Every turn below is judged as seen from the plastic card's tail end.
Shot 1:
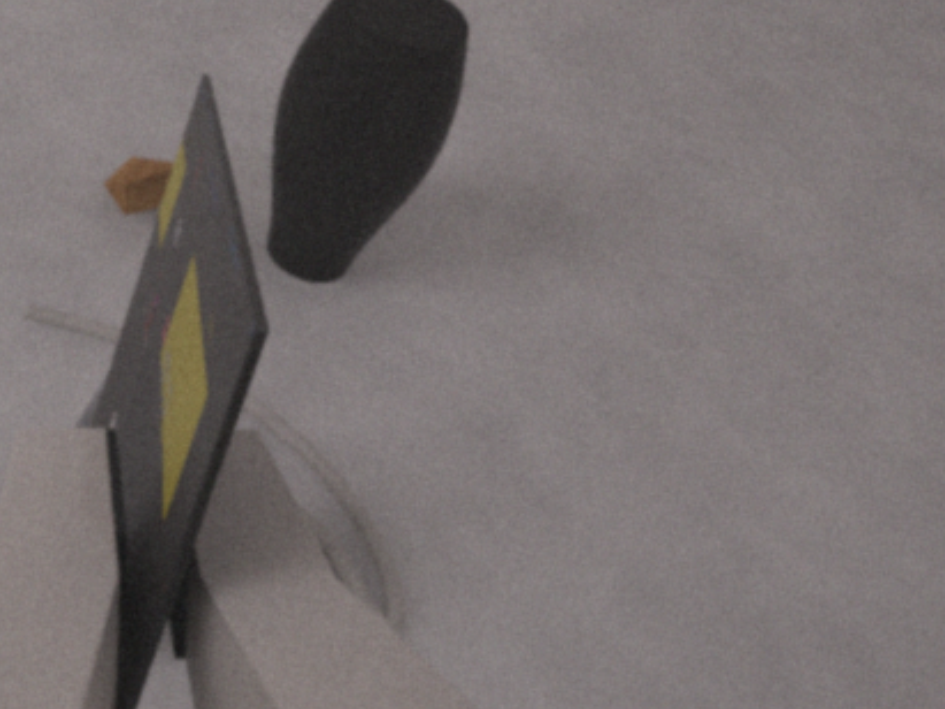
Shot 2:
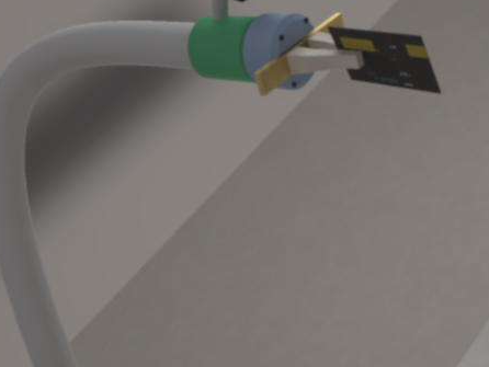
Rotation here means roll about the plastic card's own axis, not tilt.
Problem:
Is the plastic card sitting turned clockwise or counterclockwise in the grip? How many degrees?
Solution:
15.1° clockwise
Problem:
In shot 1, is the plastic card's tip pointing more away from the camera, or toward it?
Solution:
Away
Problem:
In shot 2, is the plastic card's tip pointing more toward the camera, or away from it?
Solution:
Toward
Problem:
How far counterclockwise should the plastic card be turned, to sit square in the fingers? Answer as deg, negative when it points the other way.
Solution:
15.1
